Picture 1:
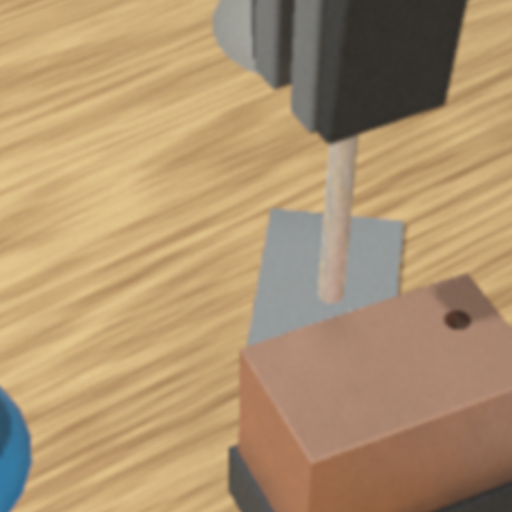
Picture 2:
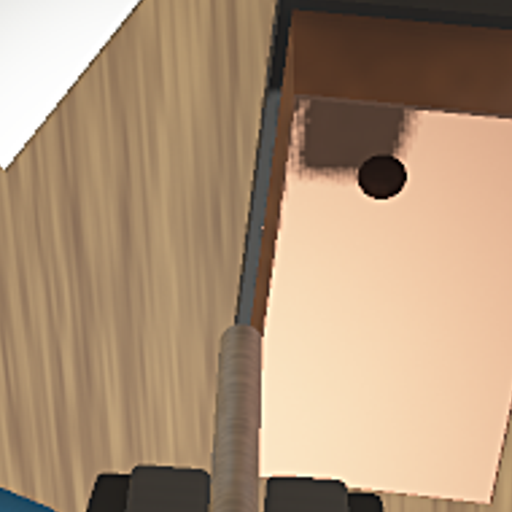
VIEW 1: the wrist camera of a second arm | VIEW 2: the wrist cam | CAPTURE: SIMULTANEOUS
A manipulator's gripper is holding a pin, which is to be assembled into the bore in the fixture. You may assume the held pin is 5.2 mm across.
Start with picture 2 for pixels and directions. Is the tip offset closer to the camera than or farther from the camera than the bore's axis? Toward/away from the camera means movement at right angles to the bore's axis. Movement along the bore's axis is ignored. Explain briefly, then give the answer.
Picture 2: tip at [241, 340], bore at [382, 177]
Picture 1: tip at [330, 296], bore at [457, 320]
Let g be the gap along the axis, d the offset away from picture 2's camera, and s the offset to the right in picture 2
s ≈ -17.1 mm
In picture 2 it looks 17.4 mm out along the axis: 0.39 g + 0.92 d + 0.09 s = 17.4
In picture 1 it looks 0.4 mm out along the axis: 0.71 g - 0.51 d - 0.48 s = 0.4
Solving: g = 2.9 mm, d = 19.4 mm
Answer: Farther
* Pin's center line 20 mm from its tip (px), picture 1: [337, 219]
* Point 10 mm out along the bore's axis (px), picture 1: [464, 283]
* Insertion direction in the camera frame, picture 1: [-0.01, 0.56, 0.83]
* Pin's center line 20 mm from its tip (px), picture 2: [237, 422]
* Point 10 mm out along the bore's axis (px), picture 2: [386, 211]
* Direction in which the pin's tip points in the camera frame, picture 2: [0.14, -0.47, 0.87]
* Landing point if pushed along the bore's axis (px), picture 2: [241, 329]
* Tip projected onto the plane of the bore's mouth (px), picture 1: [329, 307]
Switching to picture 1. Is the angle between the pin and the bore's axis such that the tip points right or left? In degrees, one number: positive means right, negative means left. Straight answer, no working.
0
